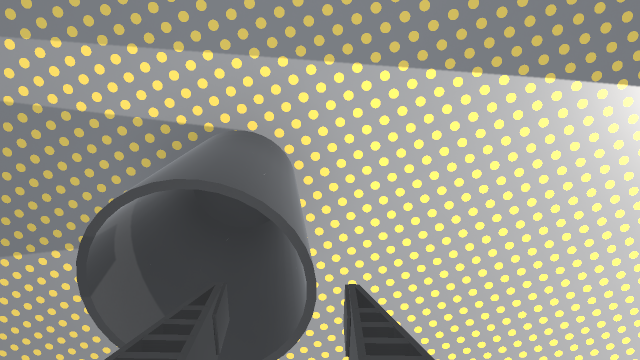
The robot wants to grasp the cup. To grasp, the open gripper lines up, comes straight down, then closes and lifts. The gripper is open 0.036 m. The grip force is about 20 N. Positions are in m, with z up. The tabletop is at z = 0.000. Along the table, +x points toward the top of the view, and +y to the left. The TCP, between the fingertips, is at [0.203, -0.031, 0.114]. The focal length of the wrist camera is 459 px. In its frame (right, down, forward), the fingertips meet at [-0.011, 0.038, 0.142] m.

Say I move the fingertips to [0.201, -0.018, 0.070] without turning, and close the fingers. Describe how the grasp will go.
A finger hits the cup on the way in.

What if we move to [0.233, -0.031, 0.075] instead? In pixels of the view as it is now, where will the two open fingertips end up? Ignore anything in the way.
[241, 166] and [341, 168]

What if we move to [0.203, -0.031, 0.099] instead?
[236, 274] and [342, 275]

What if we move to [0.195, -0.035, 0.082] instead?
[254, 264] and [349, 266]

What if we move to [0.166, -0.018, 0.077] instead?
[218, 317] and [305, 318]
